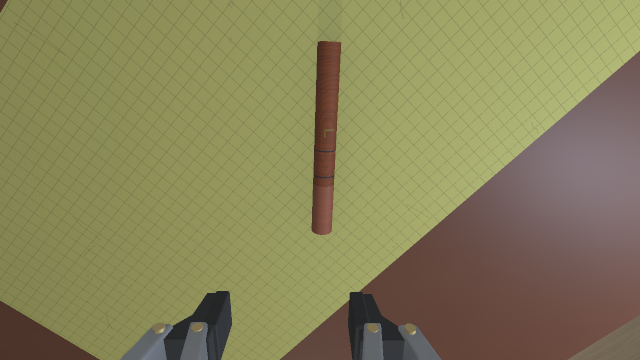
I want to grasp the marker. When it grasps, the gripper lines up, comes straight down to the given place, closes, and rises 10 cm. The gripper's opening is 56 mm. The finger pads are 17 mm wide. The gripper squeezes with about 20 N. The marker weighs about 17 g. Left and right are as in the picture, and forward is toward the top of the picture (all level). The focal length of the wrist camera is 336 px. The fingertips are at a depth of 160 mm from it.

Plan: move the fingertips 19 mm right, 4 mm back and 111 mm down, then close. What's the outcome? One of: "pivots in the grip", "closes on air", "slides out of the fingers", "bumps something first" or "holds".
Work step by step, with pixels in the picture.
Open fingertips: [288, 215] and [359, 216]
Their height above the table: 7 mm
Way in: clear.
The fingers overlap it by 10 mm from their tips.
Width at the pads: 15 mm
Once gripped, the pads press on it head-on.
Weight: about 17 g
Center of mass: [325, 145], 58 mm horizontally from the middle of where it's gripped
The pads can hold that.
Answer: holds

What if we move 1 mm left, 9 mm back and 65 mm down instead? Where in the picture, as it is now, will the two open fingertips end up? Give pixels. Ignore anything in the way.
[253, 252] and [336, 253]

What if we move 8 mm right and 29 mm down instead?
[258, 272] and [358, 272]

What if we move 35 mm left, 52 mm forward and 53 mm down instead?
[182, 170] and [280, 171]

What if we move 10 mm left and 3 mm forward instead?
[210, 303] and [328, 304]
